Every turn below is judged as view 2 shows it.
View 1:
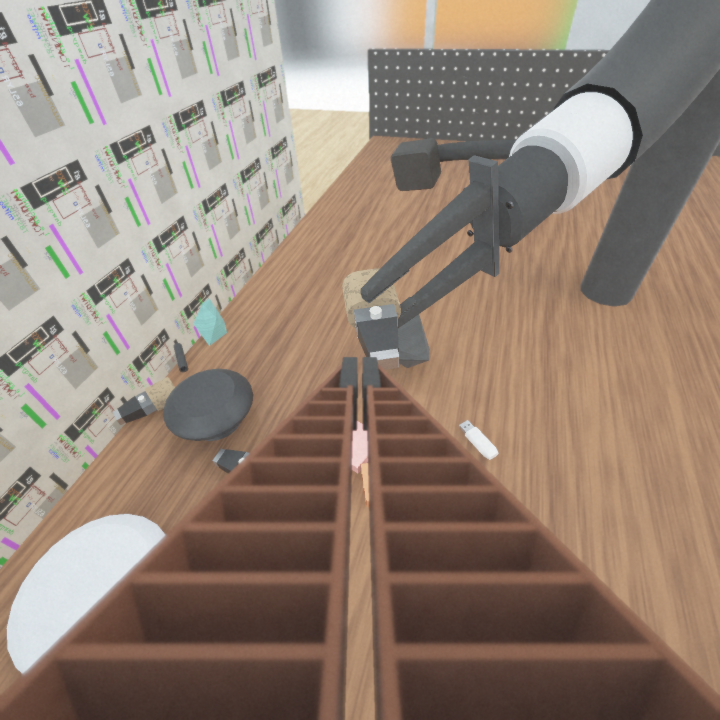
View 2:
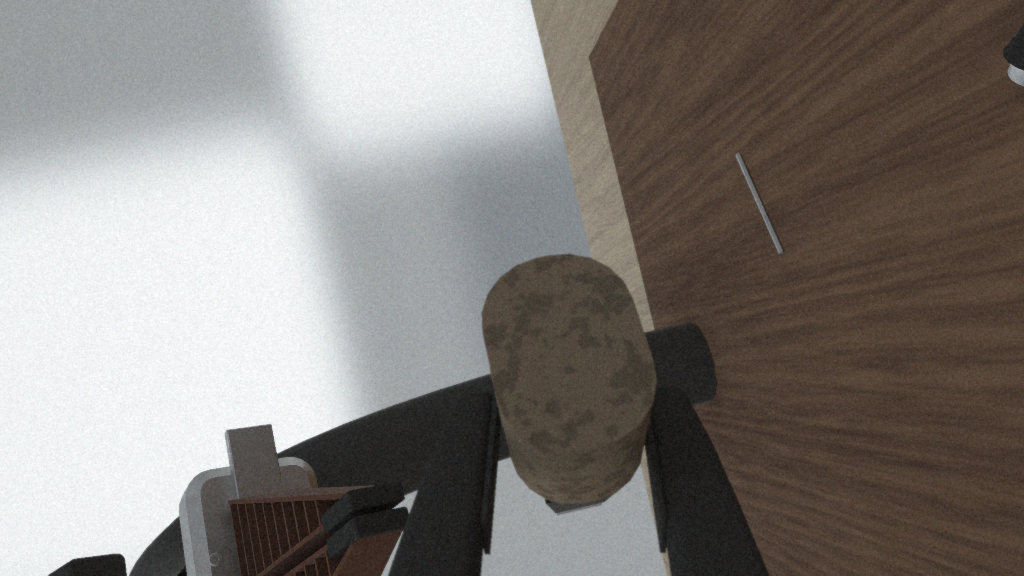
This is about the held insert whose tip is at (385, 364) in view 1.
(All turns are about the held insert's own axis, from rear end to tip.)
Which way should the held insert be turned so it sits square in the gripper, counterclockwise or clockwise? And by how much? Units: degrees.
clockwise, 12°

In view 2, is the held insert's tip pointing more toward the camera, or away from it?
away
